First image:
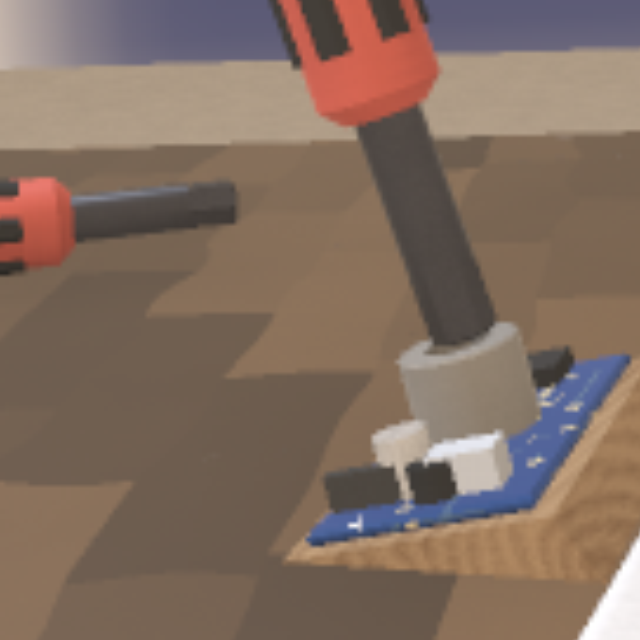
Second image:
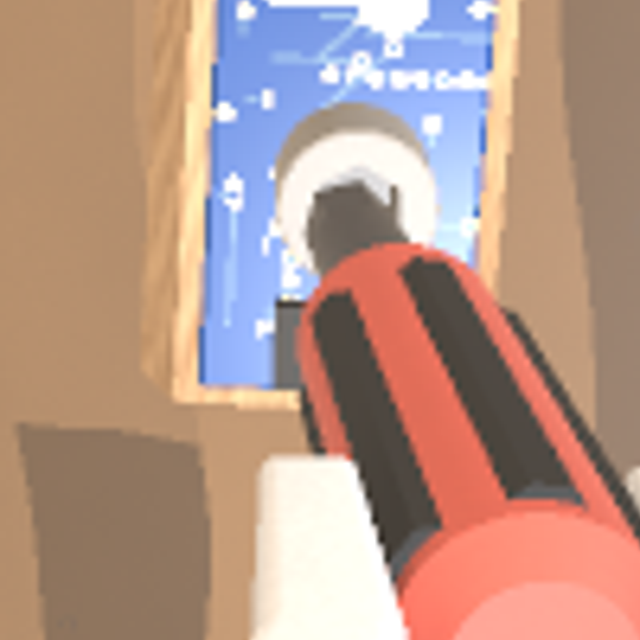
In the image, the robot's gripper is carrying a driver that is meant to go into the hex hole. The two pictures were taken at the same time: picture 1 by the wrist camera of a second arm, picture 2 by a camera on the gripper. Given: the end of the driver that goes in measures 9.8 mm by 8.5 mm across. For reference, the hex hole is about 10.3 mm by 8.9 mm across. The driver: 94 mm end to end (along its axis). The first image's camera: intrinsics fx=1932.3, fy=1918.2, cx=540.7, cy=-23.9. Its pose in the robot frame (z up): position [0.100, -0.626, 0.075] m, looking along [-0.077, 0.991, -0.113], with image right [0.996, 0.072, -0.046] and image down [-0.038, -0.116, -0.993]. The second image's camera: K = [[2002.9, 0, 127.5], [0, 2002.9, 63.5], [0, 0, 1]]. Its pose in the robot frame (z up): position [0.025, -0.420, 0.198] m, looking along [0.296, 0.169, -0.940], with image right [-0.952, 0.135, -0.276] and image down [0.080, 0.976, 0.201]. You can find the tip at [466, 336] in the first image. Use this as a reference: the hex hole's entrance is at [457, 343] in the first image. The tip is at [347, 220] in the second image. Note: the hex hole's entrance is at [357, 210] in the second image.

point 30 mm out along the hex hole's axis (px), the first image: [401, 138]
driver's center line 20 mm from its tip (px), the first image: [418, 203]
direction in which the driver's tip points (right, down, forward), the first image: [0.33, 0.94, 0.04]
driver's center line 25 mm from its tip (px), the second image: [380, 298]
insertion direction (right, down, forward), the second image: [0.06, -0.22, 0.97]
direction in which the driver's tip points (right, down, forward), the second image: [-0.02, -0.22, 0.98]
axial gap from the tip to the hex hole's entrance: 0 mm
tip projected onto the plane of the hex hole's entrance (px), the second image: [346, 219]
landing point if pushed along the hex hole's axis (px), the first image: [467, 339]
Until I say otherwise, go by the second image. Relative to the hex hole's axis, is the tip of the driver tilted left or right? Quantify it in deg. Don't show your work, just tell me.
4° left
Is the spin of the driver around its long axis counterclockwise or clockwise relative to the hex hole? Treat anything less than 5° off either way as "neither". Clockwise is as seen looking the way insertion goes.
clockwise
